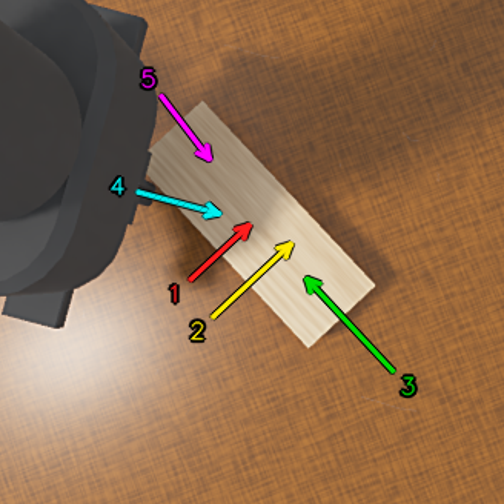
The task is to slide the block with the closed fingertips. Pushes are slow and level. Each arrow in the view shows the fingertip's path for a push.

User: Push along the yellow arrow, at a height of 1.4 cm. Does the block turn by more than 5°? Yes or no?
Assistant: Yes
